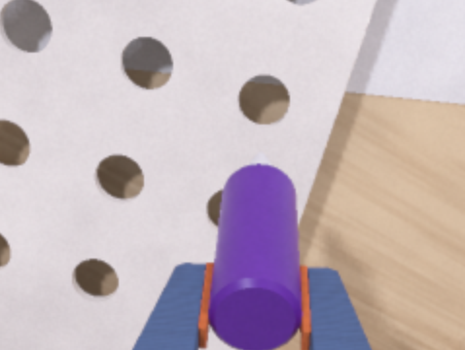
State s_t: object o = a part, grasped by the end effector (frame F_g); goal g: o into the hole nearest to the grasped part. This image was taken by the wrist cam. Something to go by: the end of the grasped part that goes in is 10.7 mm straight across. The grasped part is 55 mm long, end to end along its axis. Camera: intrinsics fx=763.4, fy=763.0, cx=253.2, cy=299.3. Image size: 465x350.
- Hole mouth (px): (264, 101)
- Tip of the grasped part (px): (260, 157)
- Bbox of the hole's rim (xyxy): [238, 74, 289, 127]
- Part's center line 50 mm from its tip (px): (255, 299)
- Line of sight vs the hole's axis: 10°

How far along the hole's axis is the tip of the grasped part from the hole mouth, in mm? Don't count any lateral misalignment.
Hard to tell from nearly end-on: roughly 29 to 50 mm. A look from the side would settle it.
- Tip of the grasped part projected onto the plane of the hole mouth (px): (262, 116)
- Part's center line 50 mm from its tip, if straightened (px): (256, 239)

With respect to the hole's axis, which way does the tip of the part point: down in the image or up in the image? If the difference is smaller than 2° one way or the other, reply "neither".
Up

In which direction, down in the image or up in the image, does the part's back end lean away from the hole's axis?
Down

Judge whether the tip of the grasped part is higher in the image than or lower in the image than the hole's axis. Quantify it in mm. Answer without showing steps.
Lower, 3.7 mm

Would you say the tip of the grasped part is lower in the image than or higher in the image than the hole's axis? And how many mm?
Lower, 3.7 mm

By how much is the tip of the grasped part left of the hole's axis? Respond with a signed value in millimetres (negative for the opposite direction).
0.3
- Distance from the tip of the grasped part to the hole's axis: 3.7 mm
